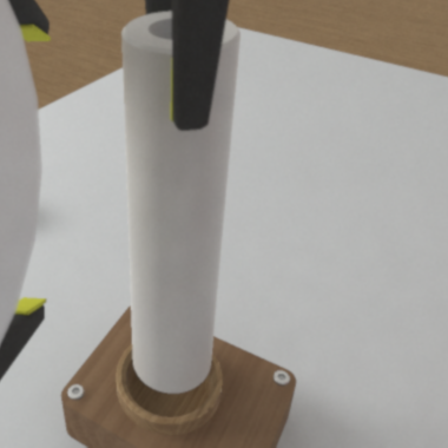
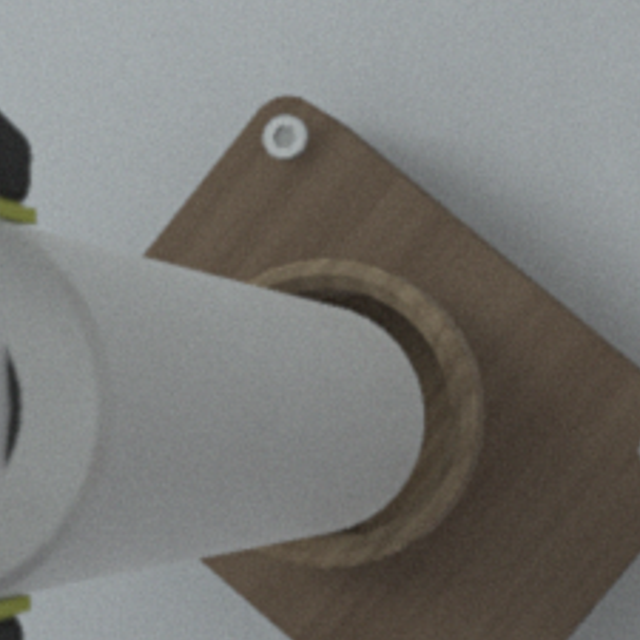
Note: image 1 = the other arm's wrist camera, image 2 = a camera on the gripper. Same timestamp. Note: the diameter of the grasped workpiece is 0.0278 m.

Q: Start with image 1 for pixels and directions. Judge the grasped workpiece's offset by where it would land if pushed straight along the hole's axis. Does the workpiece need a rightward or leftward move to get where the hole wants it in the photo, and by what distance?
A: Leftward, 1 mm
